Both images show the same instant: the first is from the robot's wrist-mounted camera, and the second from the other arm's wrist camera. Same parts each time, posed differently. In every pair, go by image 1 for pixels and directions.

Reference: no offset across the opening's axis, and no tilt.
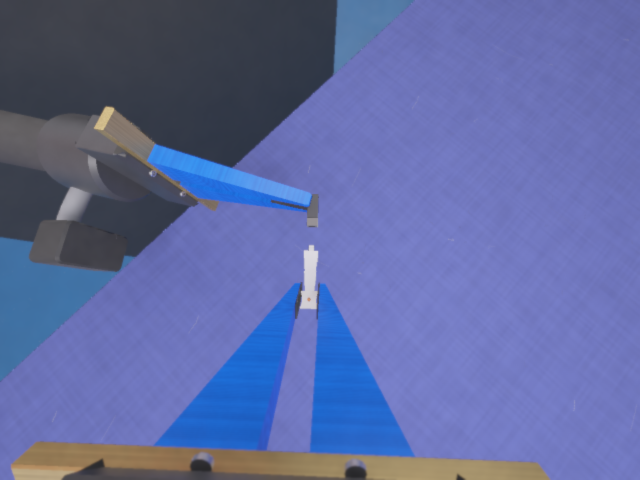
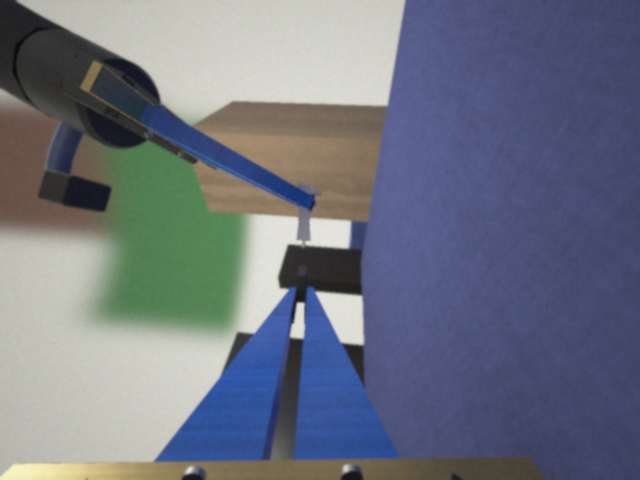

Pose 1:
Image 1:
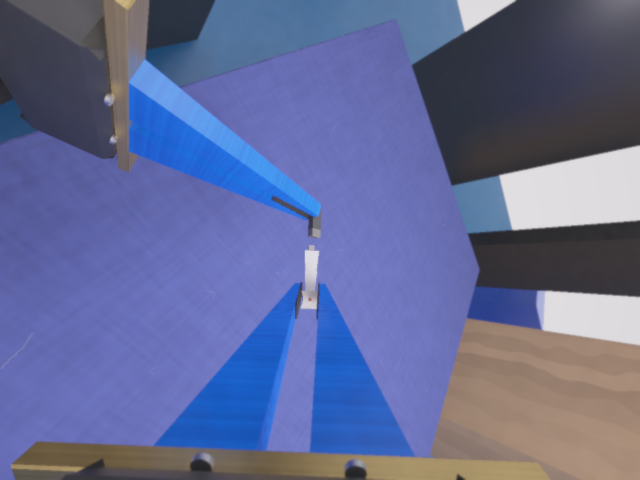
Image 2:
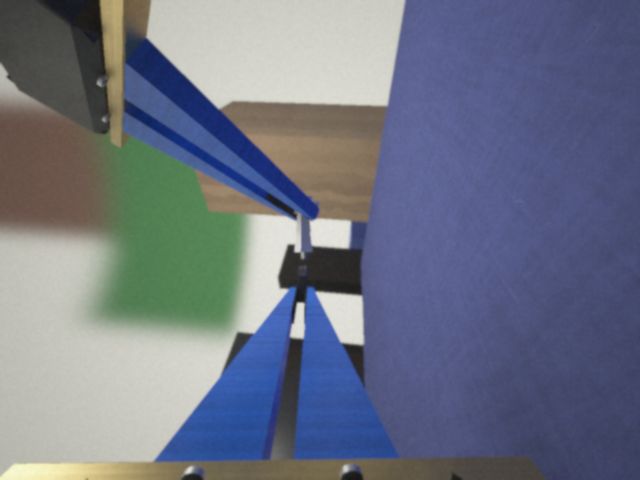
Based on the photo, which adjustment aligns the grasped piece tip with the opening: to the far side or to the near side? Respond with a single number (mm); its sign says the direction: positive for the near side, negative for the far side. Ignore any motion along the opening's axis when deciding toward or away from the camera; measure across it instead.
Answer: -0.7

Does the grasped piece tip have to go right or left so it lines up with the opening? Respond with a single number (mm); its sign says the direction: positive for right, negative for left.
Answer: 1.5
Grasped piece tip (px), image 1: (311, 245)
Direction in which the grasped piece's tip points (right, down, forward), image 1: [0.03, -0.97, 0.23]

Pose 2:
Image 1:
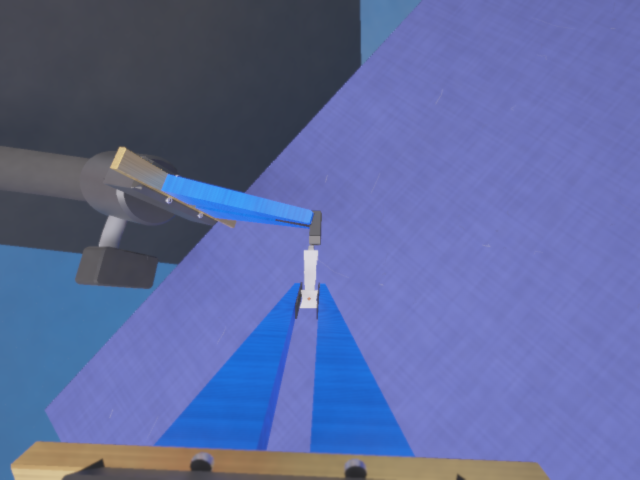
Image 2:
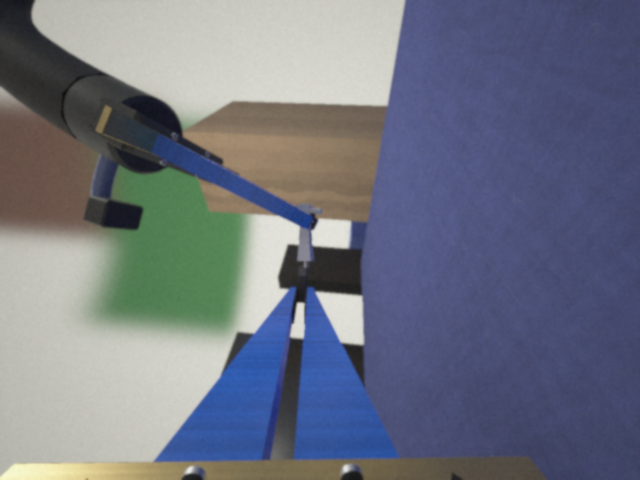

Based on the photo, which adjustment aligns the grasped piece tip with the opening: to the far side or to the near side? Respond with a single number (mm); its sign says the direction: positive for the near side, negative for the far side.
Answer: 3.1

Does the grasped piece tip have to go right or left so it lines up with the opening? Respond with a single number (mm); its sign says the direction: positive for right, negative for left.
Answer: 2.5
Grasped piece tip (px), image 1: (311, 245)
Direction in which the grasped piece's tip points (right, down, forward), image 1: [0.02, -0.96, 0.27]

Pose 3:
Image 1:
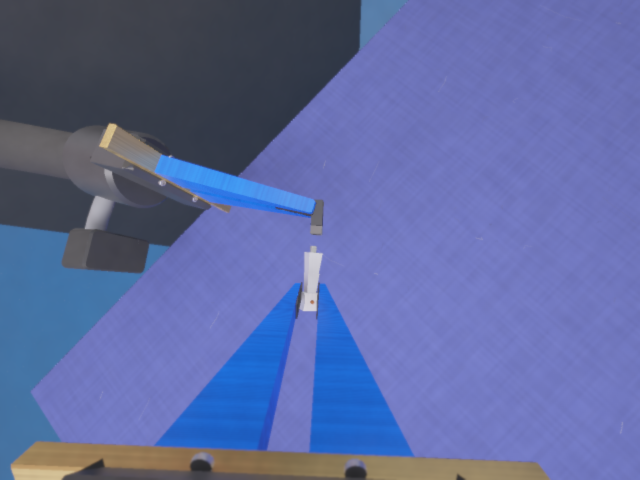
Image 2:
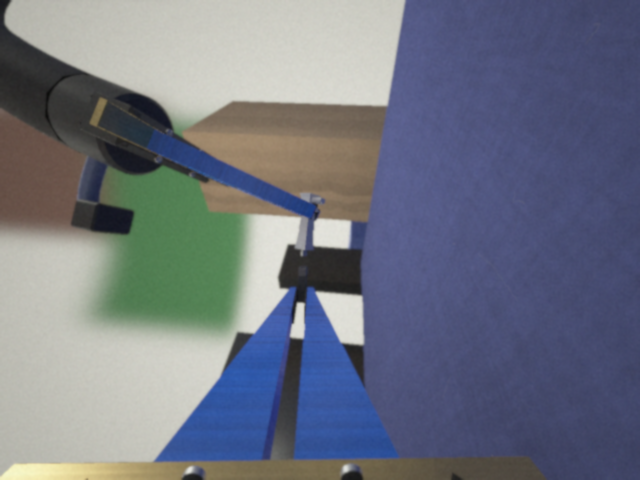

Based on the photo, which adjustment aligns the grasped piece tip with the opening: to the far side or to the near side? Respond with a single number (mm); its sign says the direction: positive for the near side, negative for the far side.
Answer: 0.5

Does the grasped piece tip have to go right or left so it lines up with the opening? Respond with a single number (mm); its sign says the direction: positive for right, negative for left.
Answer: 1.2
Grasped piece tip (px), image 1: (313, 246)
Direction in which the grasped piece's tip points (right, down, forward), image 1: [0.08, -0.99, 0.07]

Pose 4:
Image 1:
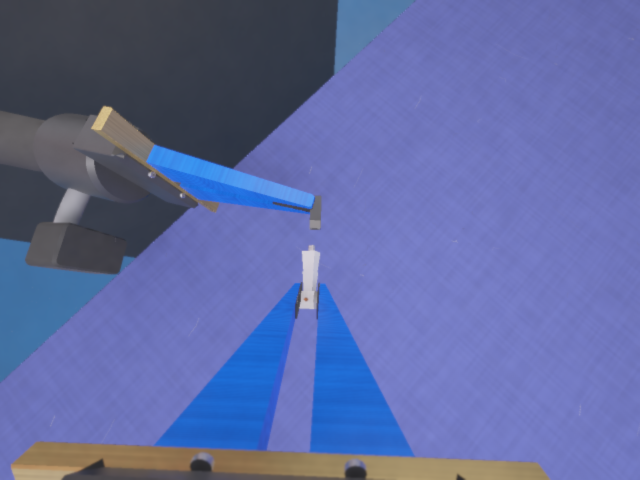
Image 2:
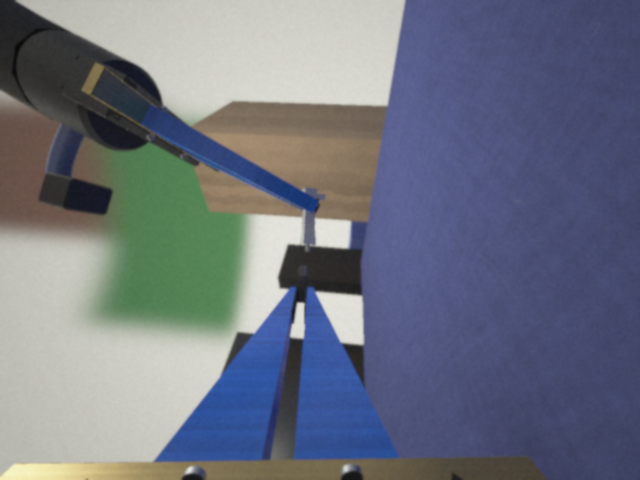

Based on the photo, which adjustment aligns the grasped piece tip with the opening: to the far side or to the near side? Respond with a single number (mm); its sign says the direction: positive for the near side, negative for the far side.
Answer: 3.3

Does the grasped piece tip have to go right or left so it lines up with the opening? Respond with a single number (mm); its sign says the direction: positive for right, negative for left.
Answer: 2.1
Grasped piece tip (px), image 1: (311, 245)
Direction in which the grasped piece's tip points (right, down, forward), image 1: [0.03, -0.97, 0.23]

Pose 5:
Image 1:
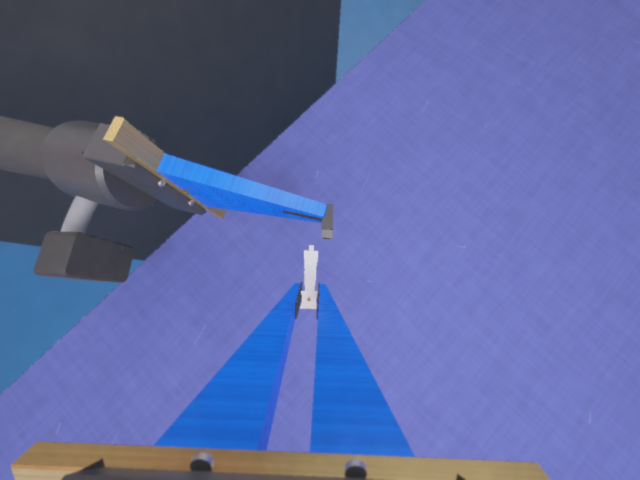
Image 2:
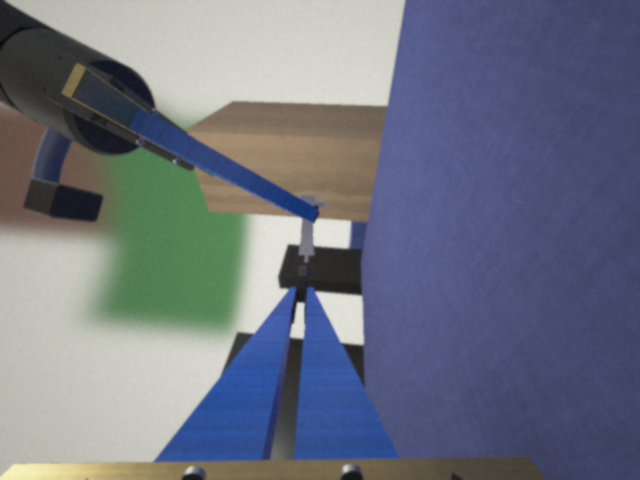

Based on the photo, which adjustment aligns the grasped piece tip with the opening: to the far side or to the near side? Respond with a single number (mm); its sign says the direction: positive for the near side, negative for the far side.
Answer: 3.9

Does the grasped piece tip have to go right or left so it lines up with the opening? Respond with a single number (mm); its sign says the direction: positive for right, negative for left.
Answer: 10.5
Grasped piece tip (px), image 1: (311, 245)
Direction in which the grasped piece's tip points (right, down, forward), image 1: [0.03, -0.97, 0.23]
